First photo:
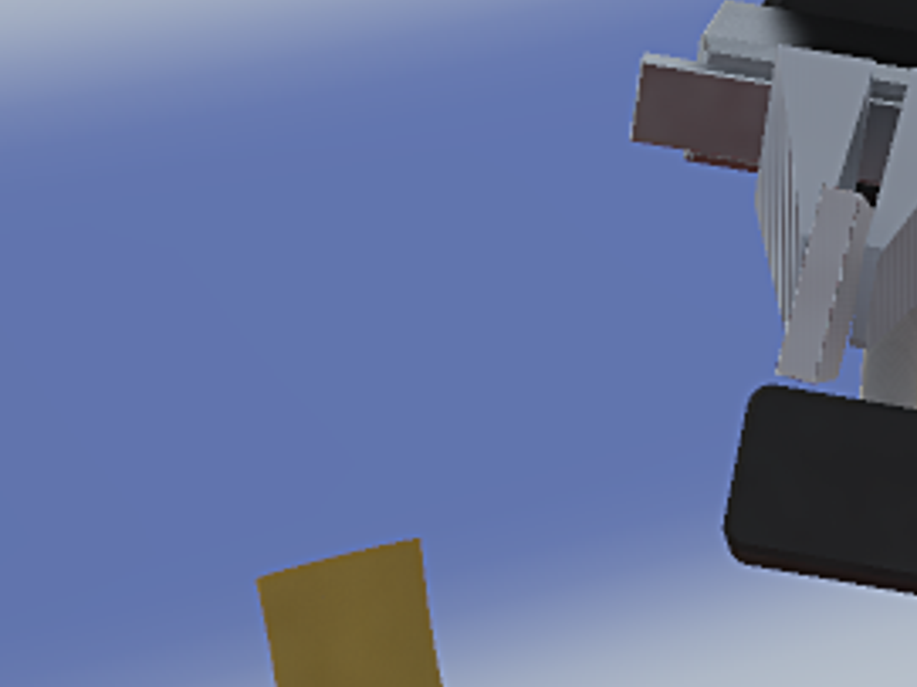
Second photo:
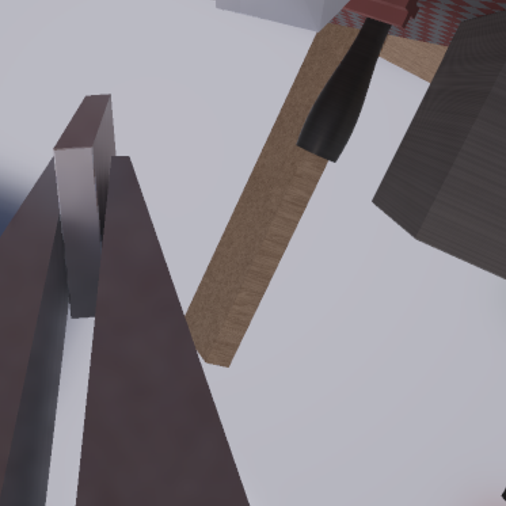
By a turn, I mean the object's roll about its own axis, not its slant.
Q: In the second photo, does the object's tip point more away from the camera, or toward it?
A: Away

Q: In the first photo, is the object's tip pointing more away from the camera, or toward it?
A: Toward

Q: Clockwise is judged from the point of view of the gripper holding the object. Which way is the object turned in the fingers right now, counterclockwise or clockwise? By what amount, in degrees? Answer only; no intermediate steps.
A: Counterclockwise, 4°

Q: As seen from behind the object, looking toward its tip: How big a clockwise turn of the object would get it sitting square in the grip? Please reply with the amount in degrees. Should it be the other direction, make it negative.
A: 4

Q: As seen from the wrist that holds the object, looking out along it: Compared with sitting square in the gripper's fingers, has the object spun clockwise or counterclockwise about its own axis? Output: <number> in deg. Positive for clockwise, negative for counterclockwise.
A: -4
